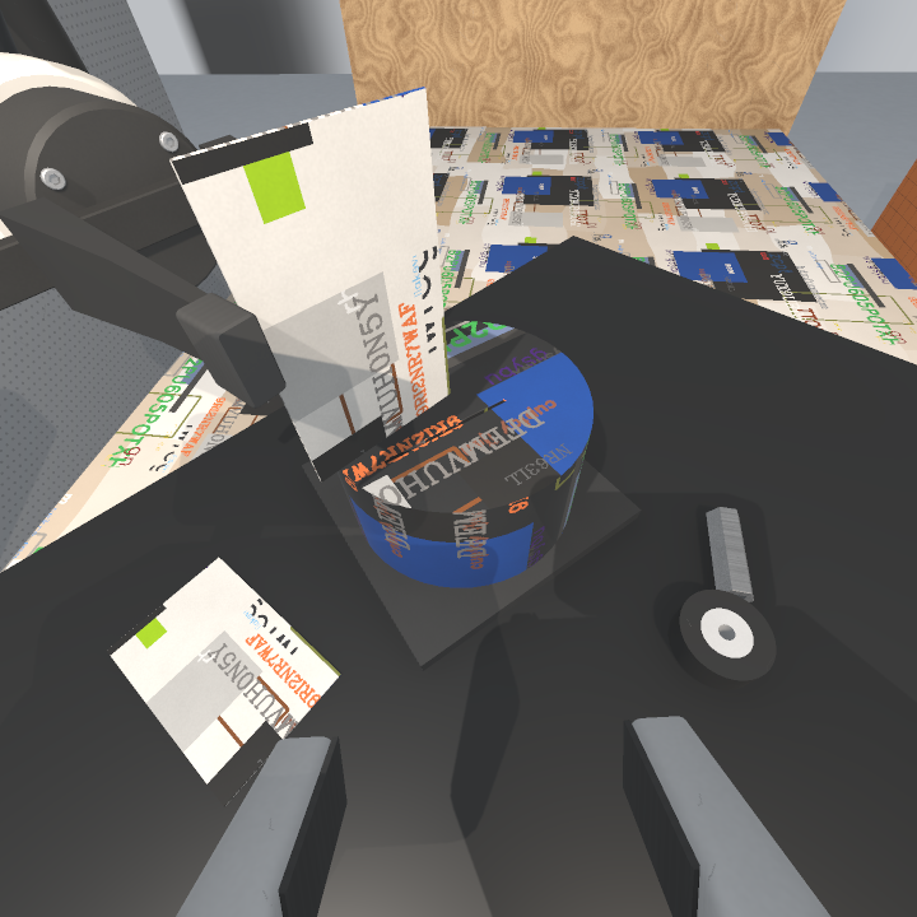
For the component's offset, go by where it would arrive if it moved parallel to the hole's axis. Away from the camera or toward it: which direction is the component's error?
Toward the camera.

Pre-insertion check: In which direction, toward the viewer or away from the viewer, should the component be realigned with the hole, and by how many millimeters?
Away from the viewer, 14.5 mm

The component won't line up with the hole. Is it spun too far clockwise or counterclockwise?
It's spun 10° too far counterclockwise.

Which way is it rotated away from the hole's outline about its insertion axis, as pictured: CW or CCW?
CCW

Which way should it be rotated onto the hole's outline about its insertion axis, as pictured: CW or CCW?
CW

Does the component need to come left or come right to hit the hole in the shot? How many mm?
Right, 20.3 mm

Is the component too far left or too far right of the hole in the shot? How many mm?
Left, 20.3 mm

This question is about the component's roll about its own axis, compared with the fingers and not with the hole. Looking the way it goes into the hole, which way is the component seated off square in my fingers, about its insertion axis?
Clockwise
